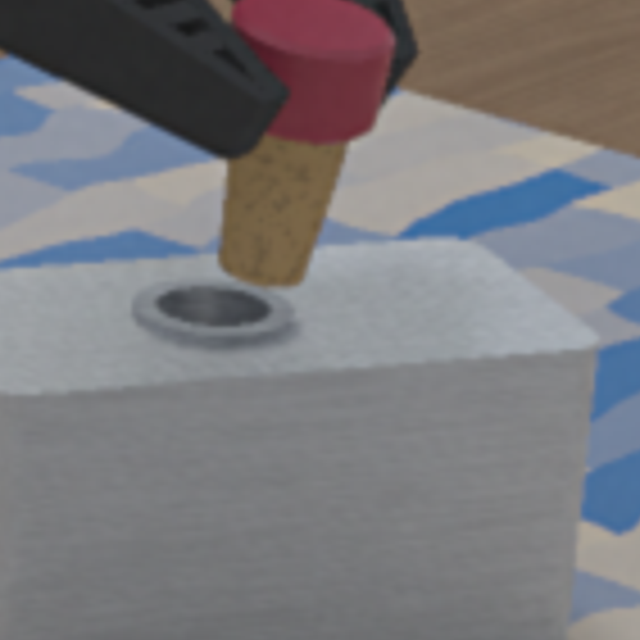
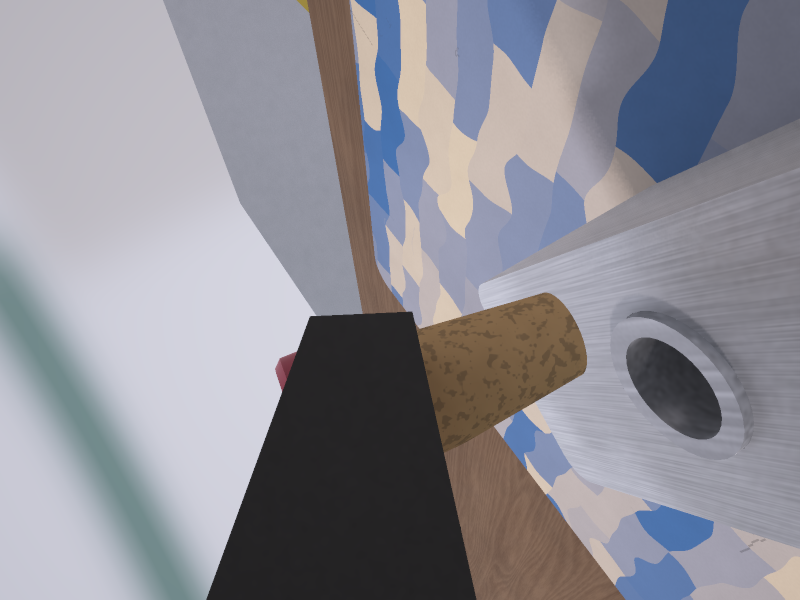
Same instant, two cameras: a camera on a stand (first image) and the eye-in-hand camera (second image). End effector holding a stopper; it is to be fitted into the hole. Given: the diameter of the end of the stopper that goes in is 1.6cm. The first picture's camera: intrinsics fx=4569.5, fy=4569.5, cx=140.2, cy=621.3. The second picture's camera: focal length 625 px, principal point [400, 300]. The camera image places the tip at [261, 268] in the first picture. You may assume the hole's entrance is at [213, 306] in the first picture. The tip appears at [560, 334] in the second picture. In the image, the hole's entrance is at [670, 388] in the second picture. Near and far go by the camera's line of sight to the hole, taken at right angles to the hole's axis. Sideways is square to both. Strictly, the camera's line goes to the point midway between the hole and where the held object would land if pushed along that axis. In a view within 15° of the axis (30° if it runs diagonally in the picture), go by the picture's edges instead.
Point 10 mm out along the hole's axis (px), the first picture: [218, 239]
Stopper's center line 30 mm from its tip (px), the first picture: [303, 69]
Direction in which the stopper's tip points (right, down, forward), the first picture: [-0.18, 0.86, 0.48]
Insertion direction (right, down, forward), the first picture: [-0.06, 0.91, 0.40]
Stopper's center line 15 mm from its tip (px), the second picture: [462, 376]
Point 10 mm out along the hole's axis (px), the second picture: [617, 425]
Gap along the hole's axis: 0.0108 m
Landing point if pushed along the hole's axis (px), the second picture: [619, 297]
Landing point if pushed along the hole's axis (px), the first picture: [256, 341]

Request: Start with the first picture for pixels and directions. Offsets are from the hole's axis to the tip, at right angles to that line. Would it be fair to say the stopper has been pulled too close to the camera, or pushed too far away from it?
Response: pulled

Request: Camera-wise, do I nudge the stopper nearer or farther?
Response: farther

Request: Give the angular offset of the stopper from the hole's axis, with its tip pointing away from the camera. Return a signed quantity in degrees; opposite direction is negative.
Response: 5

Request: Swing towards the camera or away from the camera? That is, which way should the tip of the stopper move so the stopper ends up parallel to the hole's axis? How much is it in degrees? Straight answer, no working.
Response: Towards, 5°

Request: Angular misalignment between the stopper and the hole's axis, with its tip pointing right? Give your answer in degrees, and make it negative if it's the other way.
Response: -7

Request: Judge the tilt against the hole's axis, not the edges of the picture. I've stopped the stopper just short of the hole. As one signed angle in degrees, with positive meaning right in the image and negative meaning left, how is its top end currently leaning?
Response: 7°

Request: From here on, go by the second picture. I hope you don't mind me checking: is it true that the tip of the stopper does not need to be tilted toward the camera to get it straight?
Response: Yes

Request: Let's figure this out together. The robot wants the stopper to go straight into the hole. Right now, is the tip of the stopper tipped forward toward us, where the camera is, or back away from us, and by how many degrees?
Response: Forward toward us, 2 degrees.

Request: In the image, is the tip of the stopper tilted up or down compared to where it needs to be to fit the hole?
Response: down

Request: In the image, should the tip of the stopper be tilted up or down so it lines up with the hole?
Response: up
